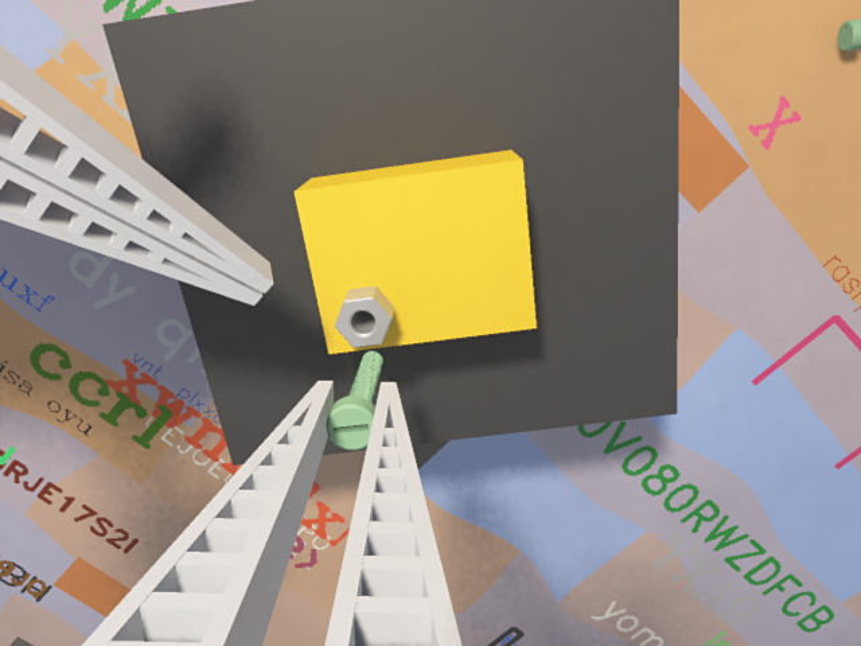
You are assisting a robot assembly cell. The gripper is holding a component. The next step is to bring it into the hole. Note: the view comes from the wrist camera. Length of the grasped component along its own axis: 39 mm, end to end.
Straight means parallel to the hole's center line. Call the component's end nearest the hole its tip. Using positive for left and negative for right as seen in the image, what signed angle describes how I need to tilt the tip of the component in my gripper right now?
2°

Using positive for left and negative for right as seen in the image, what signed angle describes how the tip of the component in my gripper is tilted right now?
-2°

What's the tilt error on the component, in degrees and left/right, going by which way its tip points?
2° right

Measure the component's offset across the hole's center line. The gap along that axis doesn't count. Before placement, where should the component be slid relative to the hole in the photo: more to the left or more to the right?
It should be slid more to the left.

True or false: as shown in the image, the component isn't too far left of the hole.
True

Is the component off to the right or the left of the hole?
It's off to the right.

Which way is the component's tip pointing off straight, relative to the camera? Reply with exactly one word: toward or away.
away

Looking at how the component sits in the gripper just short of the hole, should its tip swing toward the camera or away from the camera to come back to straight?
Its tip should swing 2° toward the camera.

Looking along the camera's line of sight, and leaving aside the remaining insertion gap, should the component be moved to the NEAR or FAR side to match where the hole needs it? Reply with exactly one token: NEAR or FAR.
NEAR
